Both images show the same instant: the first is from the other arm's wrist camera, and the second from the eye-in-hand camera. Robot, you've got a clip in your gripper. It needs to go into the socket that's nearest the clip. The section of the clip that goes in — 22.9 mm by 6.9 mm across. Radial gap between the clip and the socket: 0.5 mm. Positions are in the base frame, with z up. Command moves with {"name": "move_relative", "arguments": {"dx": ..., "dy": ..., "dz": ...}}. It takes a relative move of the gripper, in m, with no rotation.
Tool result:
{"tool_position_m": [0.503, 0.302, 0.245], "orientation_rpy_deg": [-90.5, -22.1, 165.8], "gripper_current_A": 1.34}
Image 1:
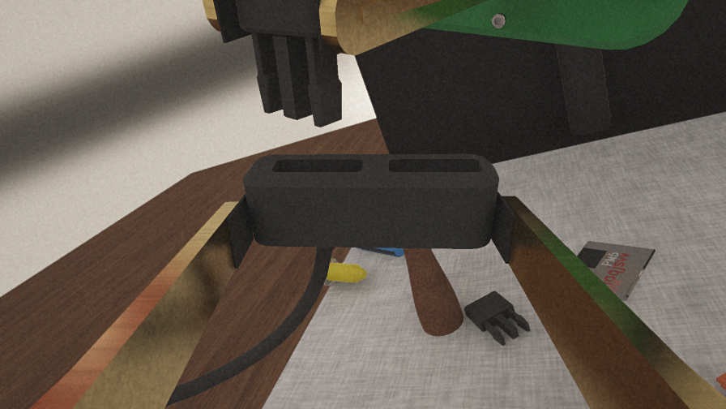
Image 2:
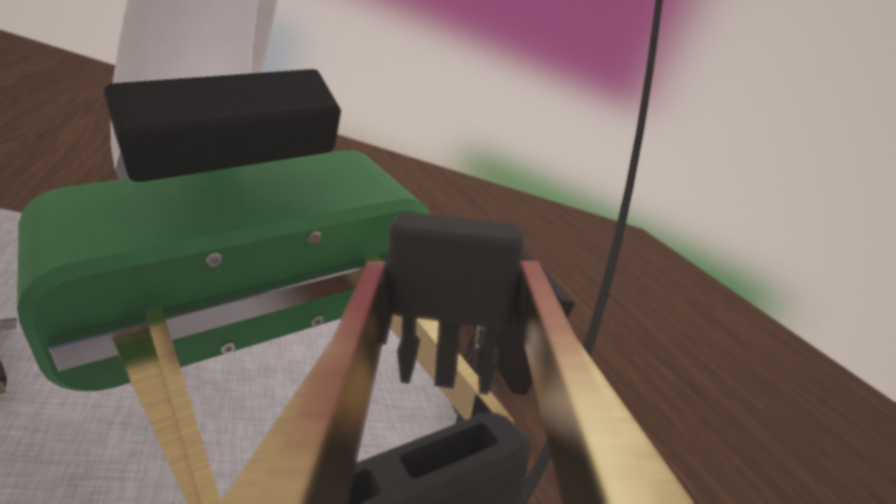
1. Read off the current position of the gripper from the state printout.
[0.503, 0.302, 0.245]
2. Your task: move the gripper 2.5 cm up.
{"name": "move_relative", "arguments": {"dx": 0.000, "dy": 0.000, "dz": 0.025}}
